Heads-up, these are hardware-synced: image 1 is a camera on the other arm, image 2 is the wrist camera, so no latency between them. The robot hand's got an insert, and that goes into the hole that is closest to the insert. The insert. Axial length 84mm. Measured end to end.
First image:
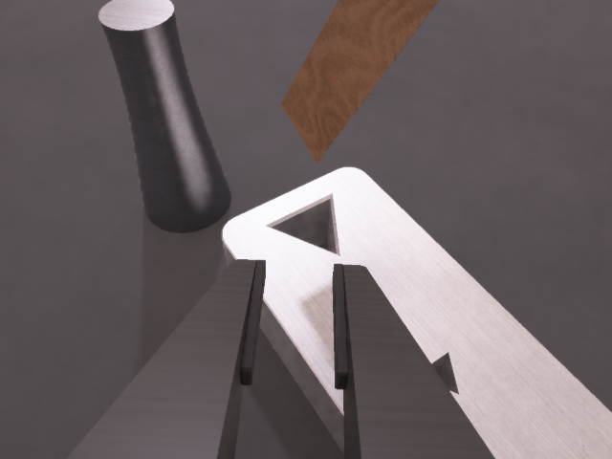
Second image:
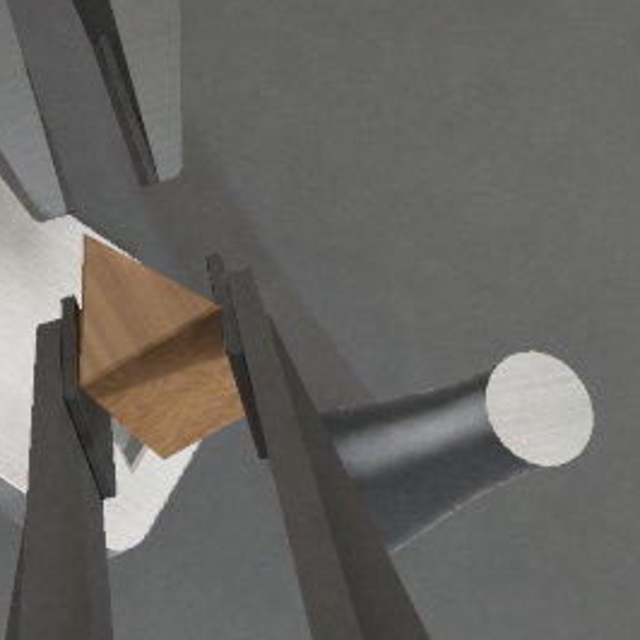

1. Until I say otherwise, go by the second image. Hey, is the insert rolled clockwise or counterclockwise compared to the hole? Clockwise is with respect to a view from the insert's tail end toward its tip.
clockwise

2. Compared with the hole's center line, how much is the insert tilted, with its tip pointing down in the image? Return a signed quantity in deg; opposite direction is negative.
-4

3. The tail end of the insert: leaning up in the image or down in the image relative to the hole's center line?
down

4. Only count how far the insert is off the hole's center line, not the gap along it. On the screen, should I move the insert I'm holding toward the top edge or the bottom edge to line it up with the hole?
top

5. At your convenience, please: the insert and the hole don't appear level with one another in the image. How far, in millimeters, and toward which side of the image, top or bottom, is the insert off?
Toward the bottom, 7.7 mm

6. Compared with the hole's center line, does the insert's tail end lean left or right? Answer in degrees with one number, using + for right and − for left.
-25

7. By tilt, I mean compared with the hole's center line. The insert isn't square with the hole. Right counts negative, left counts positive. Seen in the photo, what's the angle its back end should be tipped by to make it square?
-25°
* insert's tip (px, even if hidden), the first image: (314, 131)
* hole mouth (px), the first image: (312, 223)
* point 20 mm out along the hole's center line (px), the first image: (313, 180)
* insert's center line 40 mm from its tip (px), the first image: (392, 16)
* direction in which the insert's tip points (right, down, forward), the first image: [-0.43, 0.47, 0.77]
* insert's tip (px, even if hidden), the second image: (197, 404)
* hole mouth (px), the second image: (133, 401)
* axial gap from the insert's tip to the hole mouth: 31.4 mm
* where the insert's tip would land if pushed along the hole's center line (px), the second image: (149, 438)
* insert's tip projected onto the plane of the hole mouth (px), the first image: (313, 204)
